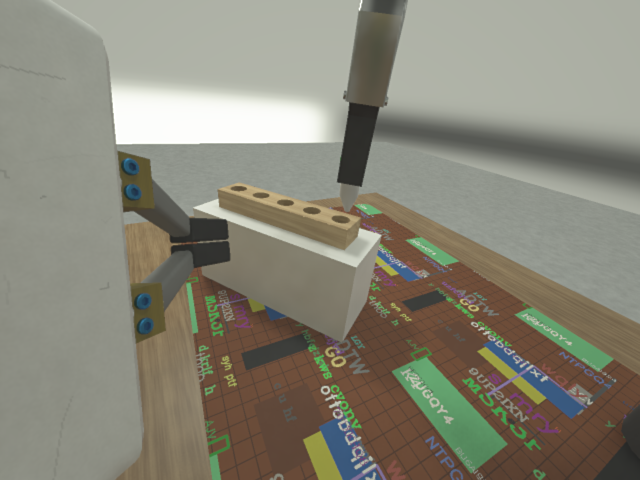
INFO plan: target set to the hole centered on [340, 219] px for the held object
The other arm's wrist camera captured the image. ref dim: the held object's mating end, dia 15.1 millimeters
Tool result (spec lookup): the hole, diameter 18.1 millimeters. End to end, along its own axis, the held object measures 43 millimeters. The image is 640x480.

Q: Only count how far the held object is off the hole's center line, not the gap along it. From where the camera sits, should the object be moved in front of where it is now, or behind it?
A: behind
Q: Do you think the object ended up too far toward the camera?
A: Yes
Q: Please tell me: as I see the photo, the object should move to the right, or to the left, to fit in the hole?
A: To the left
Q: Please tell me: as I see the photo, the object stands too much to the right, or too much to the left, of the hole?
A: Too much to the right
